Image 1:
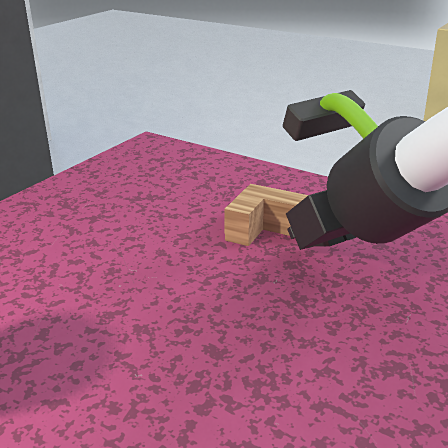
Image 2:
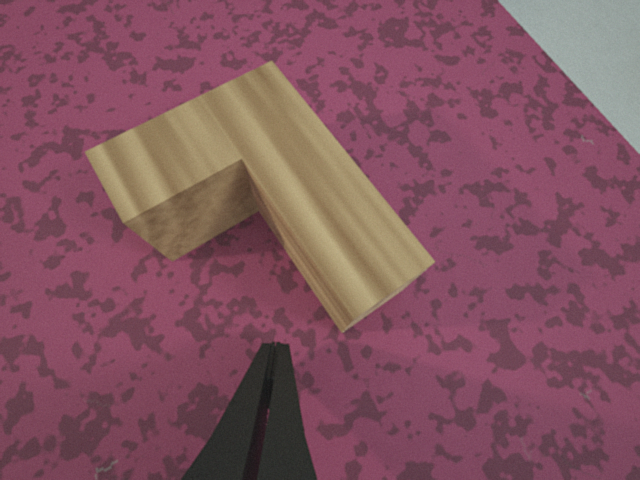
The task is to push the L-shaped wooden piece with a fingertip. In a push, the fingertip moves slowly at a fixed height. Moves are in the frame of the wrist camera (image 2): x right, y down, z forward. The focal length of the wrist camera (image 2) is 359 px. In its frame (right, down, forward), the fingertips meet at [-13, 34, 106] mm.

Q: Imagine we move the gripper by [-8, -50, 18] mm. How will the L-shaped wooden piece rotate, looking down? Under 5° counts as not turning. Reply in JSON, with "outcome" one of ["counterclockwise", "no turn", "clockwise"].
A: {"outcome": "no turn"}
